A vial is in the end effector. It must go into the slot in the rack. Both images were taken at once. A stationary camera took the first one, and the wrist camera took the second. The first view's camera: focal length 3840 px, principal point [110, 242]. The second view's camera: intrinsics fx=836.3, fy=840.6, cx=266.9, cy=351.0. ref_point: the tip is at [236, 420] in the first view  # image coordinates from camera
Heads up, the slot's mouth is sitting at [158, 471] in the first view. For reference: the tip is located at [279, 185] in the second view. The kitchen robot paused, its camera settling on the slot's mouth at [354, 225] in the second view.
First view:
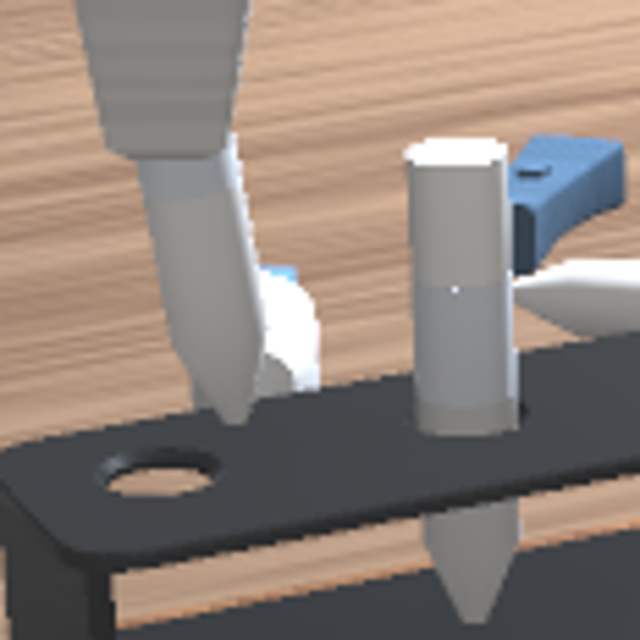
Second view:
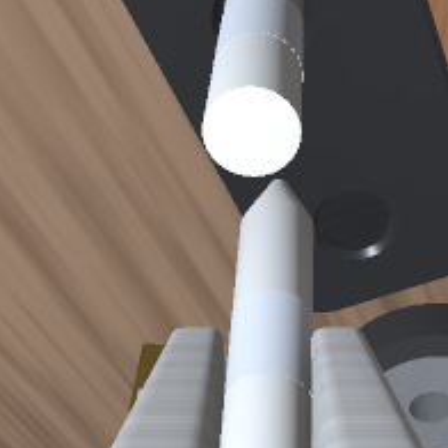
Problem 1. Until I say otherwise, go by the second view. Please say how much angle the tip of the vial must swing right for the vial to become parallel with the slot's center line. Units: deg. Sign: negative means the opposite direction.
-1
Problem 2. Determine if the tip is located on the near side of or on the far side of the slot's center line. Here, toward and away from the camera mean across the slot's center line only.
near side
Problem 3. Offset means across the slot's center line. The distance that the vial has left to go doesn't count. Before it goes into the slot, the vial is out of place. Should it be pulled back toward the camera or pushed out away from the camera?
Pushed out
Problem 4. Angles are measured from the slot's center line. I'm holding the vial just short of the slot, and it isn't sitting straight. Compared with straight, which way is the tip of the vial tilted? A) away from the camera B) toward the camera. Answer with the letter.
B
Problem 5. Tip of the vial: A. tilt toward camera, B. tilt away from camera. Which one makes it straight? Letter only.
B
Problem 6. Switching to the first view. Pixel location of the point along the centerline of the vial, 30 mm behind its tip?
[188, 168]
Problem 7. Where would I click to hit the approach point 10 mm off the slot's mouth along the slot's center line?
[153, 385]
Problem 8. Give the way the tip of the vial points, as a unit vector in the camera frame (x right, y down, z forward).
[0.19, 0.94, 0.28]
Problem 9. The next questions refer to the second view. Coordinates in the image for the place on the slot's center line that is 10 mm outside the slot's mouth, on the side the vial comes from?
[357, 262]
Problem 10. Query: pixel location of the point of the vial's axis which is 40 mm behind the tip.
[268, 387]
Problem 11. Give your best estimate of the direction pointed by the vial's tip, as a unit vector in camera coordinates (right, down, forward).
[0.04, -0.78, 0.63]
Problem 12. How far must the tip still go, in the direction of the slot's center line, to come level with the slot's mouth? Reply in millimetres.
1.0 mm
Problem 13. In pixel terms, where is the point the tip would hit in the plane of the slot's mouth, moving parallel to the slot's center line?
[279, 182]
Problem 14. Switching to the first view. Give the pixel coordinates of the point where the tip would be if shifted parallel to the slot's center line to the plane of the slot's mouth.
[236, 428]
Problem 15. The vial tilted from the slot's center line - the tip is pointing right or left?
right
